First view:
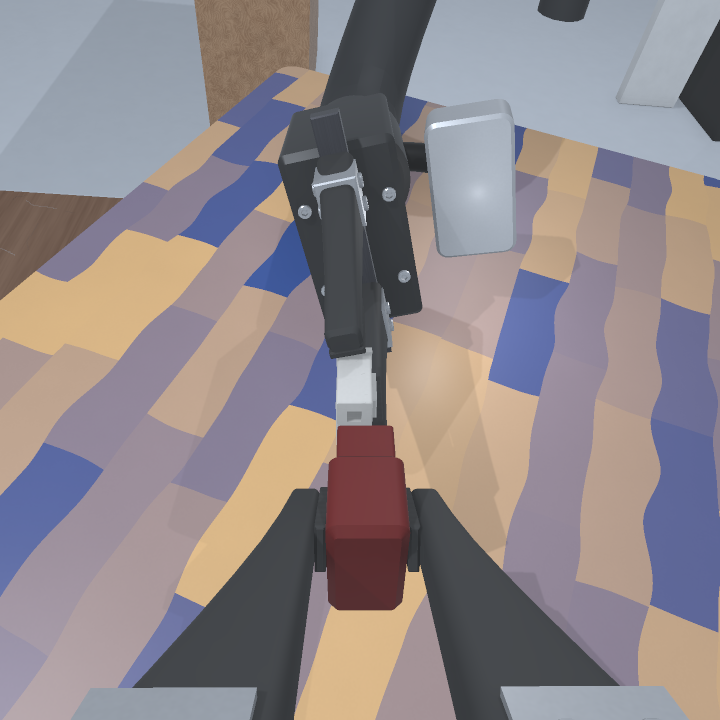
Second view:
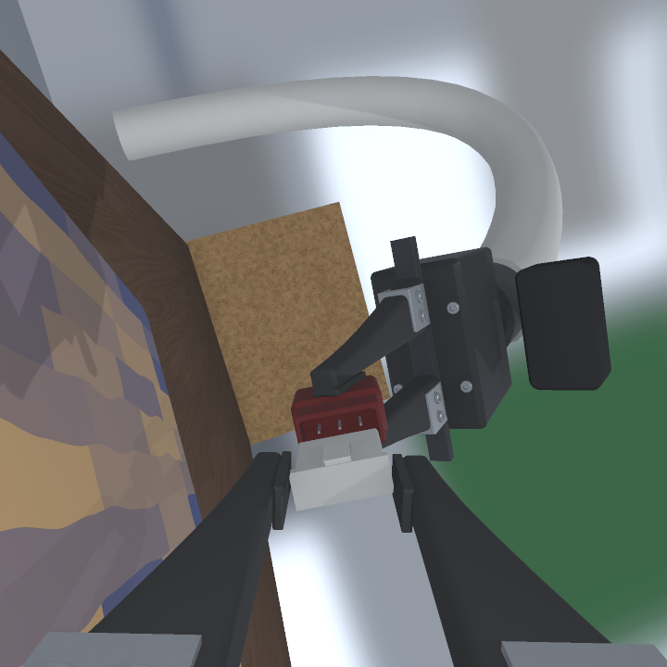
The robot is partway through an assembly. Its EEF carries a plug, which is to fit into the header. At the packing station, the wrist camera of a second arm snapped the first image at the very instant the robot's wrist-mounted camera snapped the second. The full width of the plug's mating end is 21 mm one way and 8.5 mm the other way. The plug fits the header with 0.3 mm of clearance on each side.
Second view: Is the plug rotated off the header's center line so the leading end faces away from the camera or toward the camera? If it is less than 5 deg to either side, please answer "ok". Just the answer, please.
ok
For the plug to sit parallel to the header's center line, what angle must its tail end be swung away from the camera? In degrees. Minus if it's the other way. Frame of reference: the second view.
0
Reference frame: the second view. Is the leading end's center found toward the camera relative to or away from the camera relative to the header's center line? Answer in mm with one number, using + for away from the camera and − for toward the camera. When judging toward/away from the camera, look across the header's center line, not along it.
2.4
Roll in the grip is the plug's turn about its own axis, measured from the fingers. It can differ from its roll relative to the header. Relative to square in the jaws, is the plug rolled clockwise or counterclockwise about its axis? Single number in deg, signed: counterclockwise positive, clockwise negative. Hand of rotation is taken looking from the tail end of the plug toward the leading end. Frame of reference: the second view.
13
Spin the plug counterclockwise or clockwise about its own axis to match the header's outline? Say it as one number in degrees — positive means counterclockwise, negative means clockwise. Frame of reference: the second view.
0
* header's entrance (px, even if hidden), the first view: (364, 463)
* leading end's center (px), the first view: (353, 435)
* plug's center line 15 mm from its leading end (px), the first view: (354, 393)
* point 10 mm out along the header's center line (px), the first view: (363, 431)
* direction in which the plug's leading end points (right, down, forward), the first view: [0.01, 0.62, -0.79]
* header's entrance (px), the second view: (339, 430)
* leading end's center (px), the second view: (340, 450)
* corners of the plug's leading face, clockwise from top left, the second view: (297, 442), (377, 427), (383, 458), (304, 473)
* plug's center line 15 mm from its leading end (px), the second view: (341, 474)
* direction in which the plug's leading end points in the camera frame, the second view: [0.00, -0.14, 0.99]
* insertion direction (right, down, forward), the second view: [0.00, -0.14, 0.99]
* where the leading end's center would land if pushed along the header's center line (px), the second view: (340, 438)
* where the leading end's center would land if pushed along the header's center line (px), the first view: (354, 464)
